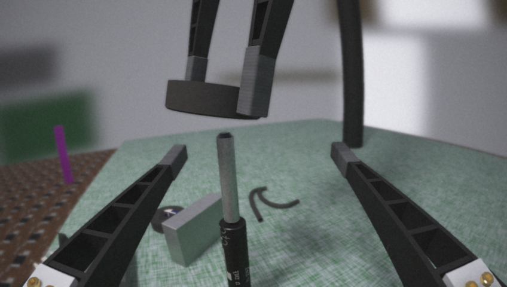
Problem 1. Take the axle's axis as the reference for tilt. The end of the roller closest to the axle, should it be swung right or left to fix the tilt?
It should be swung right.
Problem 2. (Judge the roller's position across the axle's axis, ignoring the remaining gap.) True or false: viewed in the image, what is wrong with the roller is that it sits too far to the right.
False
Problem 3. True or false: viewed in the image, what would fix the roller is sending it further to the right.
True
